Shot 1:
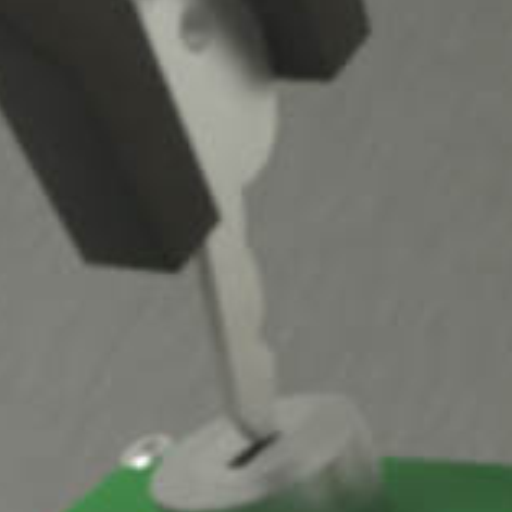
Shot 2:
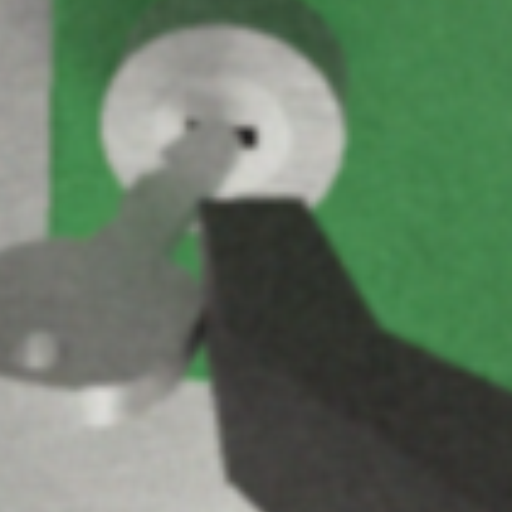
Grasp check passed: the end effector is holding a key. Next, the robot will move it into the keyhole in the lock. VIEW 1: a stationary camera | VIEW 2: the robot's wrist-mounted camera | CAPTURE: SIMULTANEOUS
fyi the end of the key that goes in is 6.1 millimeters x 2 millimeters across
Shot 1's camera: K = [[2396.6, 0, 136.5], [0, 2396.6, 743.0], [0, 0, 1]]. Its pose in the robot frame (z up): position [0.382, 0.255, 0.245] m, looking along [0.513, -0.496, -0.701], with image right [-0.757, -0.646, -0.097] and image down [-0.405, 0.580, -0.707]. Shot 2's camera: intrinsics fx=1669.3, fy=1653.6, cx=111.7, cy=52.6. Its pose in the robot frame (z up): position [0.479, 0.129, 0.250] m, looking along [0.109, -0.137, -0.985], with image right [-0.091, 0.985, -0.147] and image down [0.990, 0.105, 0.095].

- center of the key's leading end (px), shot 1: [260, 437]
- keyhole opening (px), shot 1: [254, 450]
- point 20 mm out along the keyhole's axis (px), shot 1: [182, 260]
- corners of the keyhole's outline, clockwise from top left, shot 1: [224, 467], [266, 432], [284, 433], [242, 468]
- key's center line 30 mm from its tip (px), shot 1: [198, 117]
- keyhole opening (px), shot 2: [221, 134]
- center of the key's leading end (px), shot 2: [218, 128]
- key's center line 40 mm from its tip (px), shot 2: [22, 387]
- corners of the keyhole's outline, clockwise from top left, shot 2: [185, 118], [258, 126], [256, 150], [184, 141]
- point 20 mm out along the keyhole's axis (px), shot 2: [192, 255]
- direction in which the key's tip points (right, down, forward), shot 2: [0.38, -0.40, 0.83]
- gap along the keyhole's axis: 1.4 mm
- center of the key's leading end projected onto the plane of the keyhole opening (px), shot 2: [220, 121]
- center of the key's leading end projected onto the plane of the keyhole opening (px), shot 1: [265, 450]
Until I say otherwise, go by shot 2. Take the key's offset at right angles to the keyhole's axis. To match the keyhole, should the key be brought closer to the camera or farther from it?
Farther
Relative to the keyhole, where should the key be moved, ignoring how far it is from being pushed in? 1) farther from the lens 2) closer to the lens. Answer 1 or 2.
1
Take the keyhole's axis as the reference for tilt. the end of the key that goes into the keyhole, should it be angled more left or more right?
left
